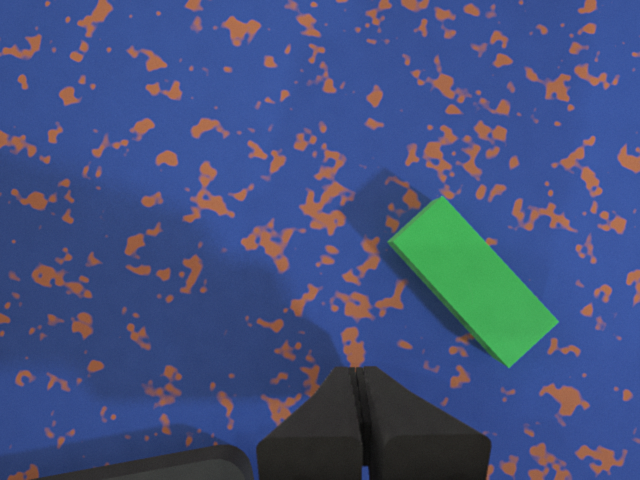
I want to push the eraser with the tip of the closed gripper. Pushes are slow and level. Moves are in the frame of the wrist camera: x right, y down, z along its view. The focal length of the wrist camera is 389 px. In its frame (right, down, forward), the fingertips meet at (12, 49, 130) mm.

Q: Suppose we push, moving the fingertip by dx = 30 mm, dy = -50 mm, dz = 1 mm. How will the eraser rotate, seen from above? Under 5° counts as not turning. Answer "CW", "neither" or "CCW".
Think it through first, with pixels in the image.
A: The push goes from (355, 386) to (443, 236).
In the image, it goes mostly up.
The center of mass is at (468, 280).
The push's line passes left of the center of mass.
Pushing up, left of the center of mass, turns it clockwise.
Answer: CW
